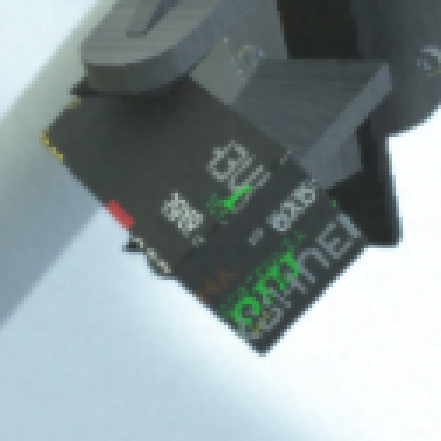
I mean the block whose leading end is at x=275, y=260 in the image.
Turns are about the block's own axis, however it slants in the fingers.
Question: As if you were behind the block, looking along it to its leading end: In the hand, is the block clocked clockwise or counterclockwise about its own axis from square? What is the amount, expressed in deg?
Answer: Clockwise, 25°
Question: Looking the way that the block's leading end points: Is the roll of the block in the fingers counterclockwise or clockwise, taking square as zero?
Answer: Clockwise
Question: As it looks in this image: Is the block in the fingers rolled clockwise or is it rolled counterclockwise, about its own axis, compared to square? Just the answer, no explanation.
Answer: Counterclockwise
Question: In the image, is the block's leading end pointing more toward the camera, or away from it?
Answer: Toward
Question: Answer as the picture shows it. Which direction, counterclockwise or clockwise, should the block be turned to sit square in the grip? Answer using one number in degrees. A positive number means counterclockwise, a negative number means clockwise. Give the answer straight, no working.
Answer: -25
